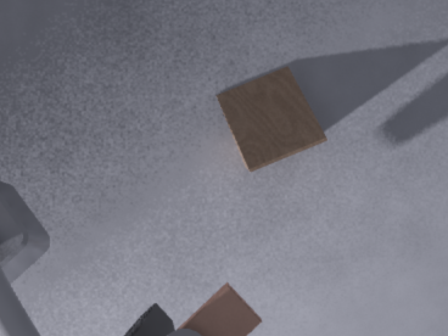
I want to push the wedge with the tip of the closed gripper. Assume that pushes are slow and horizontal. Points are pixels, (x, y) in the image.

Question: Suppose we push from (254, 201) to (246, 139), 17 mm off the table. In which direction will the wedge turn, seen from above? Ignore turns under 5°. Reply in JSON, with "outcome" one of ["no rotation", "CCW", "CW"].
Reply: {"outcome": "CW"}
